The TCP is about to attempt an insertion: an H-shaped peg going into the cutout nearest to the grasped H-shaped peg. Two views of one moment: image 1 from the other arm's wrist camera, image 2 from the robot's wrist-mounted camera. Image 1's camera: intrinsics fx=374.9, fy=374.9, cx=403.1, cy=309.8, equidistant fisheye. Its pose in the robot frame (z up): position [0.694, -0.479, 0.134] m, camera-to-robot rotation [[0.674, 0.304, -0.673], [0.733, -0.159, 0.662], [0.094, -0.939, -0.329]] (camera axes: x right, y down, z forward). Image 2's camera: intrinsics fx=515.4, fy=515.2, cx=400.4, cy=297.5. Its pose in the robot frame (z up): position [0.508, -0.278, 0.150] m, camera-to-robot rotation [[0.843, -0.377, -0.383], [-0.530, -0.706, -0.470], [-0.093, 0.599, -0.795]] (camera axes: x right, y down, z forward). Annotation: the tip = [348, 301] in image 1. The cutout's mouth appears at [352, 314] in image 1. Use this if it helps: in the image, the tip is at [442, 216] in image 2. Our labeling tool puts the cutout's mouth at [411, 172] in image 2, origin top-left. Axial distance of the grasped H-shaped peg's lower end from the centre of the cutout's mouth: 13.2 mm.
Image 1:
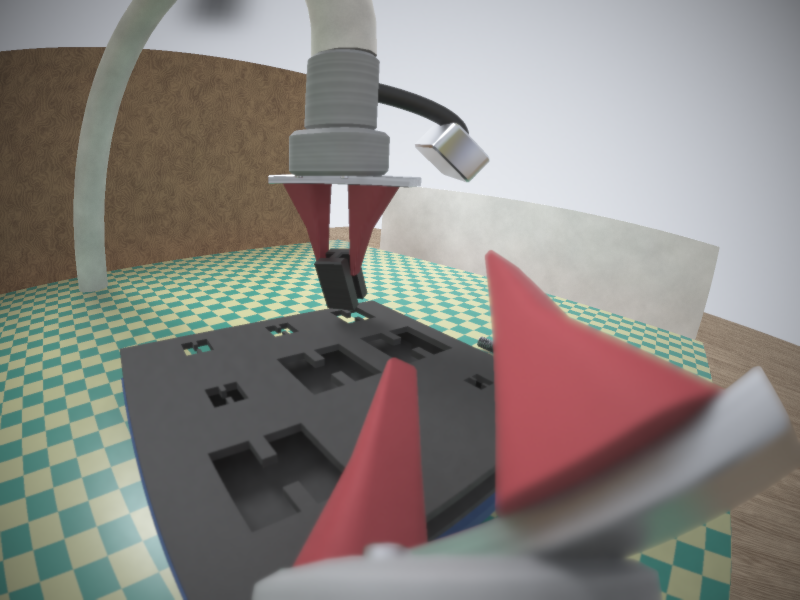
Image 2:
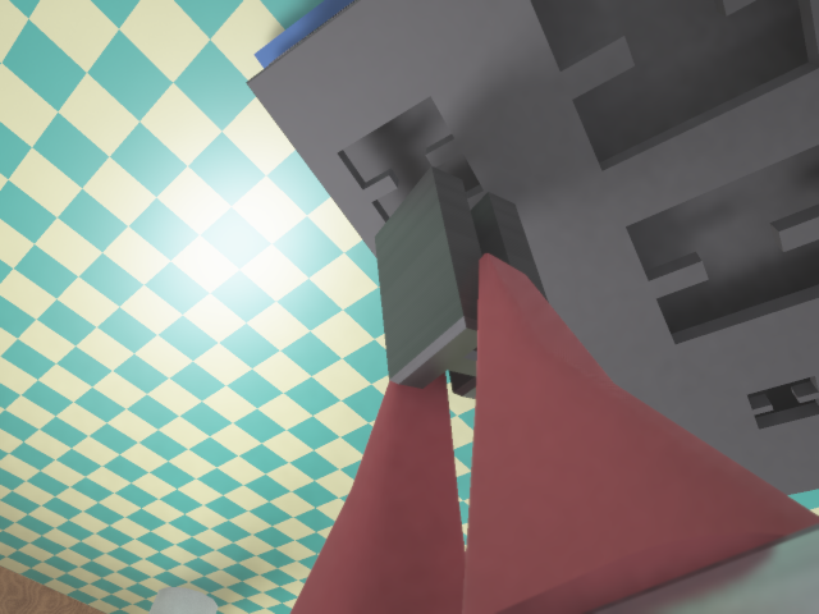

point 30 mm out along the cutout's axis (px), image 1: [355, 277]
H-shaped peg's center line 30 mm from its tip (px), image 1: [338, 266]
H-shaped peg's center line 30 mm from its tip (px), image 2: [466, 327]
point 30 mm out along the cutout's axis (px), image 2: [399, 234]
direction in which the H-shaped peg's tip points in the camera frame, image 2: [-0.10, -0.80, 0.59]
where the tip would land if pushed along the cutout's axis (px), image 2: [444, 191]
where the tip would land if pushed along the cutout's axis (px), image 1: [347, 318]

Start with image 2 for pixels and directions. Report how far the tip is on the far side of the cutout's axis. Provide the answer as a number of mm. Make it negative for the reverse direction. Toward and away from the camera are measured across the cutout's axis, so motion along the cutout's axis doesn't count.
4.0

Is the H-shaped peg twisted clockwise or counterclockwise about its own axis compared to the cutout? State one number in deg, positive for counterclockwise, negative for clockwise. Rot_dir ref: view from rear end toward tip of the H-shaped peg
26

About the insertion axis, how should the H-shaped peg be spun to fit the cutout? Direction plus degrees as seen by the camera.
CW 26°

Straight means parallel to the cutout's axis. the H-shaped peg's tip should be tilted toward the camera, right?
no

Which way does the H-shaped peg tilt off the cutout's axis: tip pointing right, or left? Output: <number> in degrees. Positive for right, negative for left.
-12

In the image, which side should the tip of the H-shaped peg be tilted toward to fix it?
Right

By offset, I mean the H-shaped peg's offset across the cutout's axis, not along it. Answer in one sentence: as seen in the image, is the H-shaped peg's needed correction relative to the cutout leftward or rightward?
Its needed correction is leftward.
